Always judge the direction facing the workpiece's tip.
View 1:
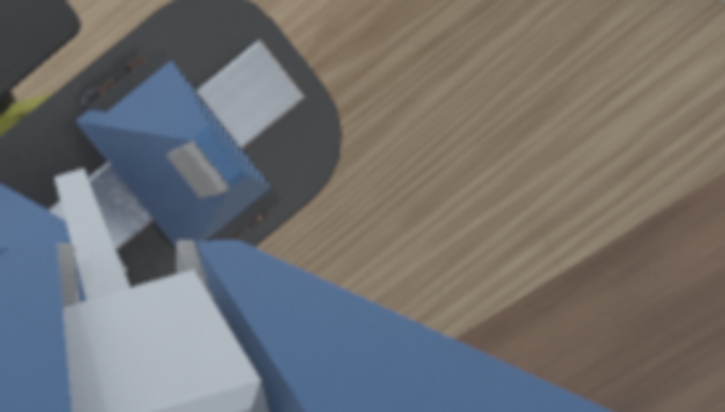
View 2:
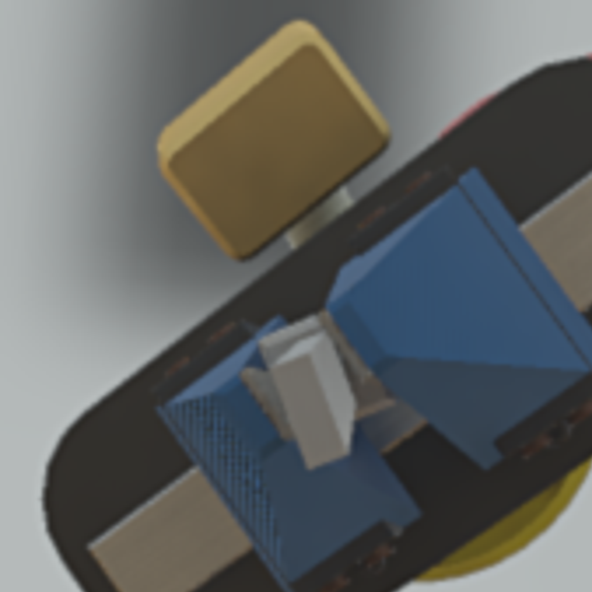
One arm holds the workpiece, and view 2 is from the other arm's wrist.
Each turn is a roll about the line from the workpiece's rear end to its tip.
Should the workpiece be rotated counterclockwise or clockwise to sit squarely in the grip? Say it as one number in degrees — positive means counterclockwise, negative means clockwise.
+15.1
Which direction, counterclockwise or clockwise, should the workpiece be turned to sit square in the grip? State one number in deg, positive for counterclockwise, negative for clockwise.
+15.1
